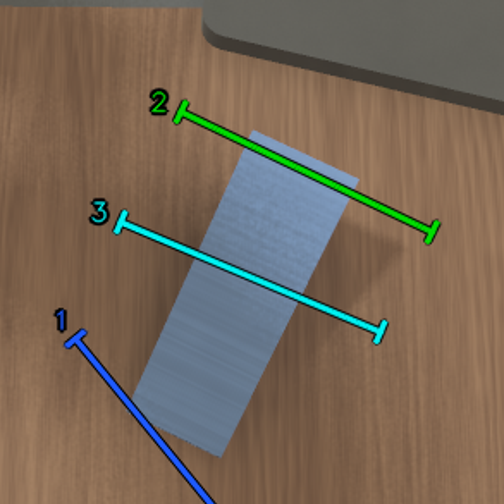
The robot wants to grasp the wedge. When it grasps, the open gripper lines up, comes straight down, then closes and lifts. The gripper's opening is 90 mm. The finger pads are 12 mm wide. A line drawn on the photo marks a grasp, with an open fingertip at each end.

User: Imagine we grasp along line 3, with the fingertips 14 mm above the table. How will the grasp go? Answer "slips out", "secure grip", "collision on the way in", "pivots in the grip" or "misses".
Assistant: secure grip
